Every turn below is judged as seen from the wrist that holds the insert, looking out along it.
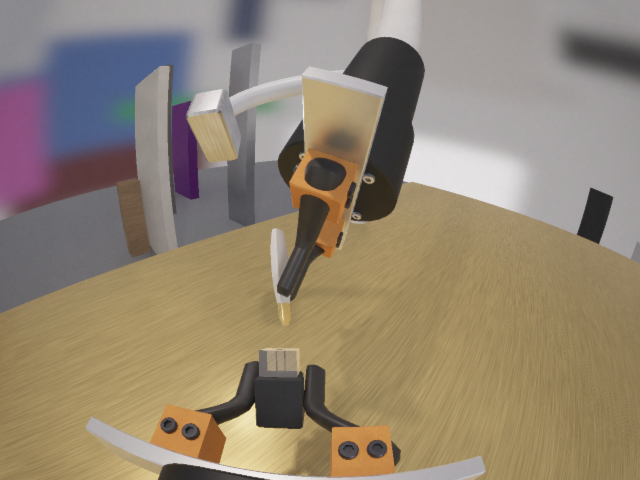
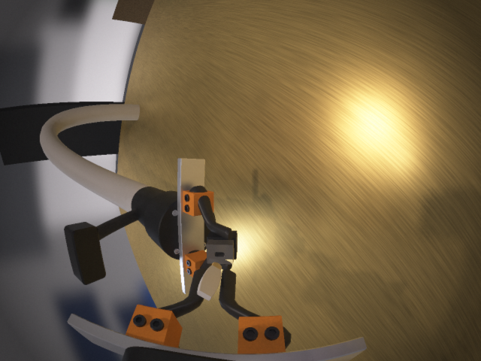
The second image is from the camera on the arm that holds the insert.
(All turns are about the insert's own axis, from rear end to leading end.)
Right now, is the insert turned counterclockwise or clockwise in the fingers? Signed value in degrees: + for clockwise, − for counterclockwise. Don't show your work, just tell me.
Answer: 30
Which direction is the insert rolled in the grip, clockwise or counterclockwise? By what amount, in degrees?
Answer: Clockwise, 30 degrees
